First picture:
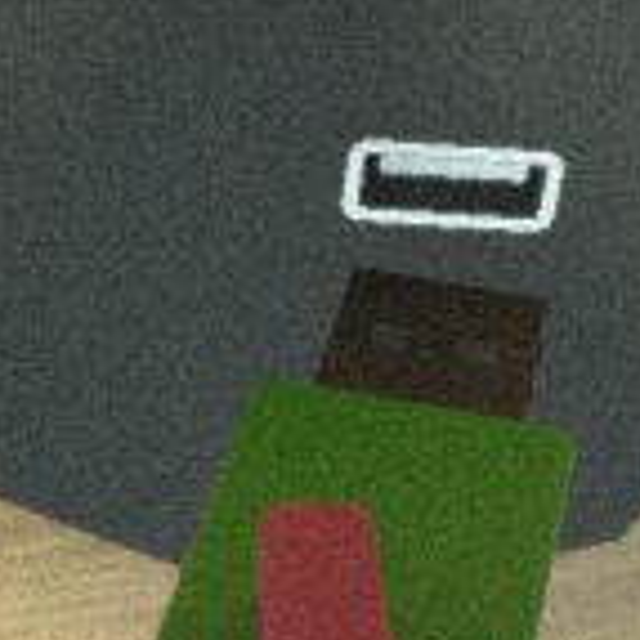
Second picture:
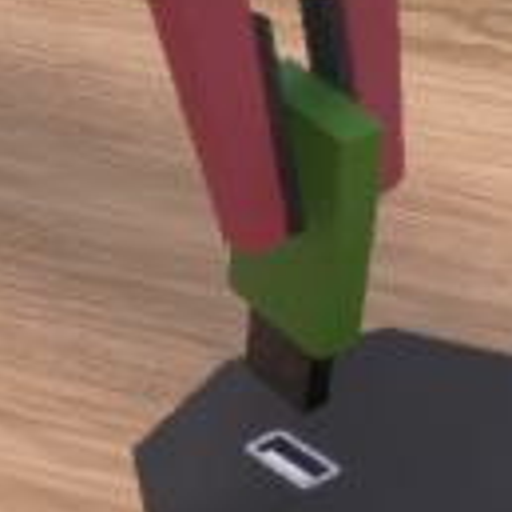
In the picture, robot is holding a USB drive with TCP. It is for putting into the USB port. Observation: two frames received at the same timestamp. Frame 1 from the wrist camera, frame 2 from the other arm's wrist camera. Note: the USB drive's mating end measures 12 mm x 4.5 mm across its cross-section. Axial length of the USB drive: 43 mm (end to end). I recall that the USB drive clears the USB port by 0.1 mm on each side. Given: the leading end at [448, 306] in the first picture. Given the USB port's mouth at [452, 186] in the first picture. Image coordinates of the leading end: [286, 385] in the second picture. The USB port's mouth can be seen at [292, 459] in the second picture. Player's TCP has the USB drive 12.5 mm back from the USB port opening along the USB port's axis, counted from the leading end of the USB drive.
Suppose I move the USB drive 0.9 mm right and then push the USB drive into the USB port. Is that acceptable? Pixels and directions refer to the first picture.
No. Tilt the USB drive's tail end 13 degrees right, pivoting on its leading end. Turn it 3 degrees clockwise, as seen from its tail end. Then make that move, and push it straight in.
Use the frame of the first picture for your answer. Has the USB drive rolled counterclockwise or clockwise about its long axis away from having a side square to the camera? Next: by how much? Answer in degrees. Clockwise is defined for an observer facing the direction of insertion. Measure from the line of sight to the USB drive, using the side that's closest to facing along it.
6 degrees counterclockwise
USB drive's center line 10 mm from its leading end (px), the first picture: [417, 420]
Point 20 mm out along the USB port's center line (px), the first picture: [470, 392]
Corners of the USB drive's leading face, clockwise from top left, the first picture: [354, 262], [550, 295], [542, 349], [349, 316]
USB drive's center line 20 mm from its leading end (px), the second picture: [298, 264]
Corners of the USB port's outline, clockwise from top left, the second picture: [252, 447], [278, 434], [333, 470], [306, 484]
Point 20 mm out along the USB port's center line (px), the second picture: [276, 334]
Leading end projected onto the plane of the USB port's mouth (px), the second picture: [295, 462]
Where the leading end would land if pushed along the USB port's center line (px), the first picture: [439, 183]
